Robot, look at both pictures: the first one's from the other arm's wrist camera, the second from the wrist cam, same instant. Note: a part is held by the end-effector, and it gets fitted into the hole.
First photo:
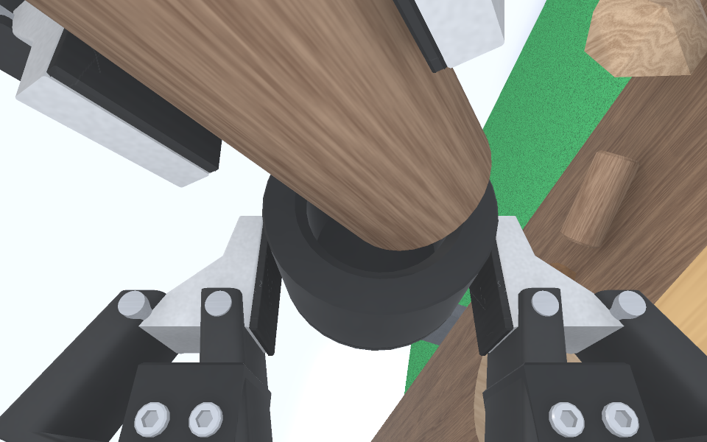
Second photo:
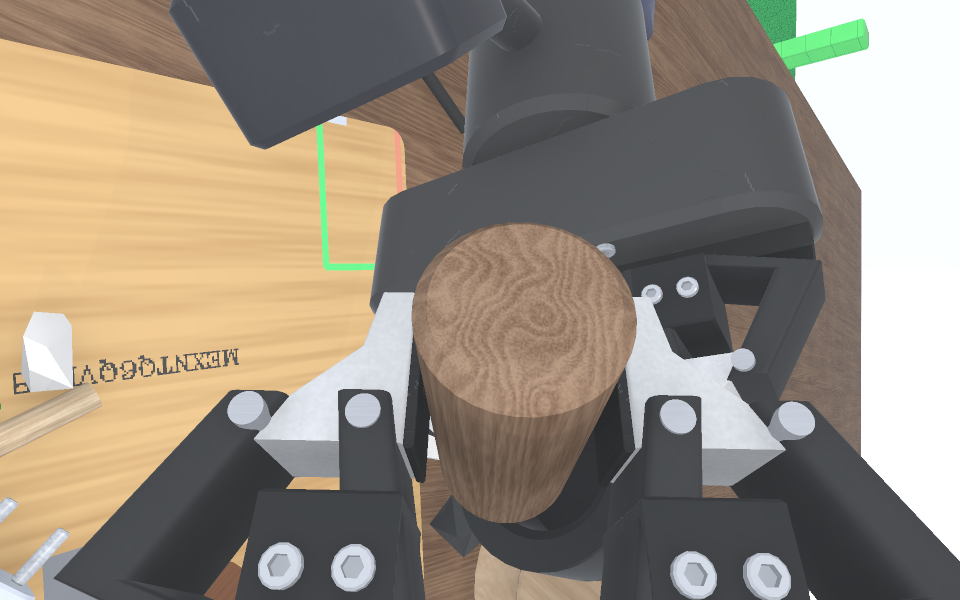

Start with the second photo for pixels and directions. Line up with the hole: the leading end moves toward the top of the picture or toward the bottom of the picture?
up

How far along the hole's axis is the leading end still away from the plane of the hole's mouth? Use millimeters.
6.0 mm

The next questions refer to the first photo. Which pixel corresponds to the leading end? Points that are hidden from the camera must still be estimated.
[414, 179]

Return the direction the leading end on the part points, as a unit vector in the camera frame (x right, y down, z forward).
[0.50, 0.38, 0.78]

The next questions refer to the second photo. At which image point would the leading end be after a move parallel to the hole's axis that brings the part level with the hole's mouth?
[517, 463]

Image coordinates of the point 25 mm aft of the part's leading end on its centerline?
[509, 417]

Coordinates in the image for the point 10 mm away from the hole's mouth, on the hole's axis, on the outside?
[520, 450]

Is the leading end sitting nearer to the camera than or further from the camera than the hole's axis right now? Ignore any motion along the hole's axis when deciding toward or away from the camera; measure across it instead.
further

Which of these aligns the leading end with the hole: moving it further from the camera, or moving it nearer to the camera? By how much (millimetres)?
5.0 mm nearer

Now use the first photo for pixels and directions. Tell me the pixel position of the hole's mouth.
[379, 199]

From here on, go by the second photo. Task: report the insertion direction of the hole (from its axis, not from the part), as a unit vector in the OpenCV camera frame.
[0.50, 0.44, 0.75]

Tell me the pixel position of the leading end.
[504, 457]

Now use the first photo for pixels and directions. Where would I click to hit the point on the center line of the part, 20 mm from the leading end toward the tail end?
[357, 113]

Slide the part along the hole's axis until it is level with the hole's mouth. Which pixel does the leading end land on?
[410, 198]

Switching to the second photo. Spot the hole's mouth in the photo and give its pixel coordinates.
[540, 461]

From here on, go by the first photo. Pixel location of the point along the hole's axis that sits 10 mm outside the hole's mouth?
[382, 166]

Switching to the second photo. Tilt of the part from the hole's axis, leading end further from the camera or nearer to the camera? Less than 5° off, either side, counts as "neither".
further
